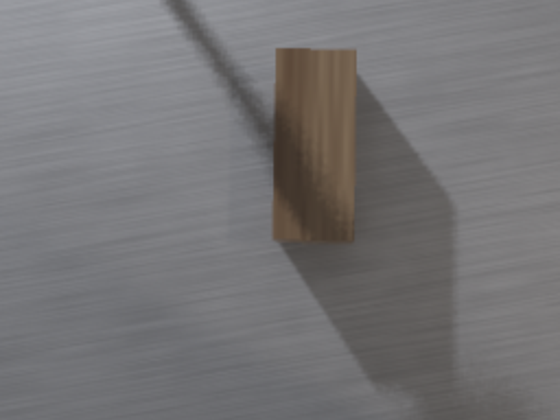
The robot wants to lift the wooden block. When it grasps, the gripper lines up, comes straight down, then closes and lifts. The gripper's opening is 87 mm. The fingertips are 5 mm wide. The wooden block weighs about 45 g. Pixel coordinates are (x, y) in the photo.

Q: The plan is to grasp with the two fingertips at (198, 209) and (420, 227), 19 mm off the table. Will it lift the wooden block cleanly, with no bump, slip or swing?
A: Yes
